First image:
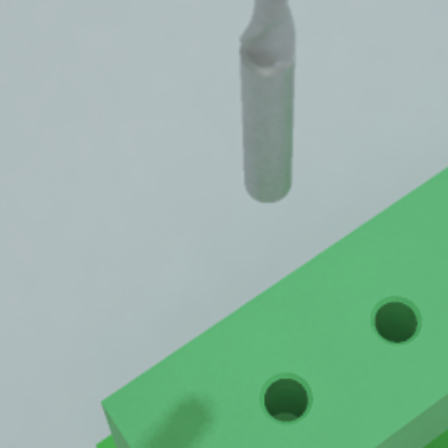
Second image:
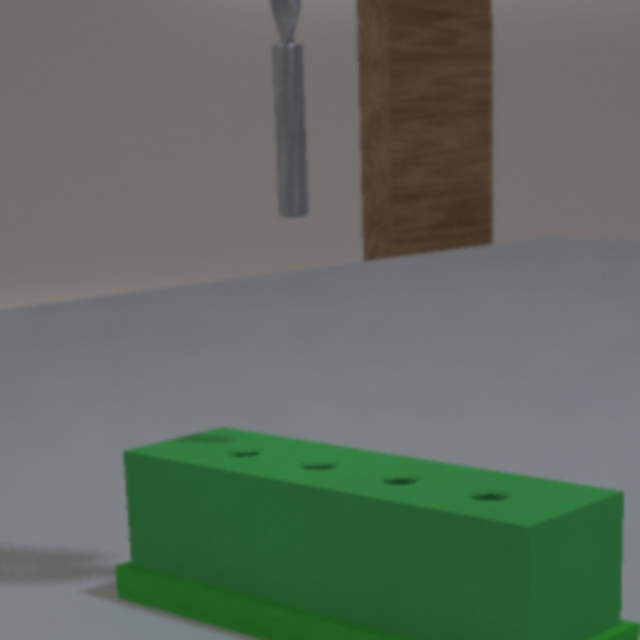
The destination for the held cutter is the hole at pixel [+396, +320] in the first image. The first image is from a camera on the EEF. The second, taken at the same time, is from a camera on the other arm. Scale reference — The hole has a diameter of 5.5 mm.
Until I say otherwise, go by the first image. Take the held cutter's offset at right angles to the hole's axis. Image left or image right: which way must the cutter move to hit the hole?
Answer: Image right

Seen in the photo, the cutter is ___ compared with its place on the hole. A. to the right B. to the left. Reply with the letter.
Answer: B
